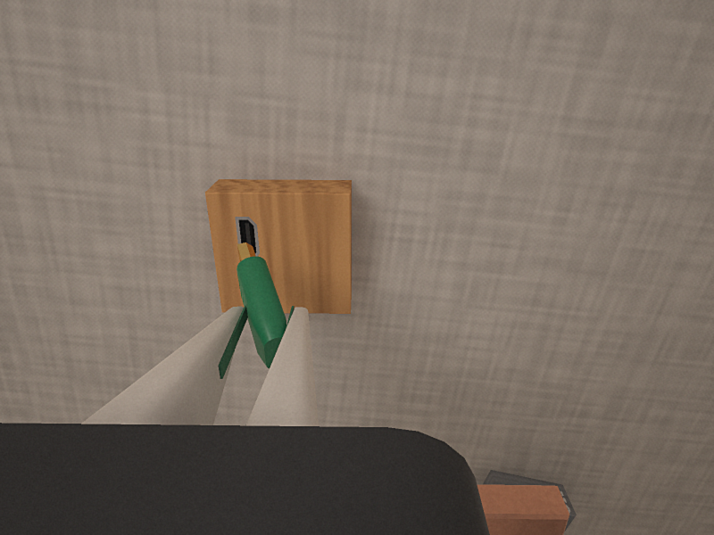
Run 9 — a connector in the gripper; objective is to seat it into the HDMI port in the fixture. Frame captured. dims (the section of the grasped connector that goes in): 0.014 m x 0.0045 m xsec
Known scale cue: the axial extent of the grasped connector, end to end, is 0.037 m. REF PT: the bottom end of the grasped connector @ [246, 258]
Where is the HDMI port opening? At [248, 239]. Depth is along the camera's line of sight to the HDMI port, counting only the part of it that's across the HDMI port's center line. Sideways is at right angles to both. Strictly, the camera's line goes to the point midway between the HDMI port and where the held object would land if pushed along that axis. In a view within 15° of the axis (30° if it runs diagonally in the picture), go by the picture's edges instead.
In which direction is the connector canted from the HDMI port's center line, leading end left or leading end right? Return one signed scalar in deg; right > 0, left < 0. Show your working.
Leading end at [246, 258]
30 mm back along its center line: [270, 333]
If it were straight, that would be at [220, 306]
The difference has a component of 58.2 px right
At about 3.8 px/mm, that's 58.2 / 3.8 = 15.3 mm
Its tail end leans asin(15.3 / 30) = 31° that way, so its leading end points left
Final answer: -31
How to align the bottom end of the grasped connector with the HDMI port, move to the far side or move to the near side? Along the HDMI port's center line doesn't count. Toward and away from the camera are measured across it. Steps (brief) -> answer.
Leading end at [246, 258], HDMI port at [248, 239]
Gap along the axis ≈ 18.2 mm
Pushed straight in, it lands at [258, 236]
Its miss has a component of 7.3 px to the near side
Scale that way ≈ 2.58 px/mm
Offset = 7.3 / 2.58 = 2.8 mm
Final answer: Far side
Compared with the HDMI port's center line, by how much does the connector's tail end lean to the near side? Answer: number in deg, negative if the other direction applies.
-8
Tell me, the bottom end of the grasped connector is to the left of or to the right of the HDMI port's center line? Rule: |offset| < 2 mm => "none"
Right
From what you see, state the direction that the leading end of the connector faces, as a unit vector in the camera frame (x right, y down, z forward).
[-0.36, -0.70, 0.61]
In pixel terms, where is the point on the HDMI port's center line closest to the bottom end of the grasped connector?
[235, 261]
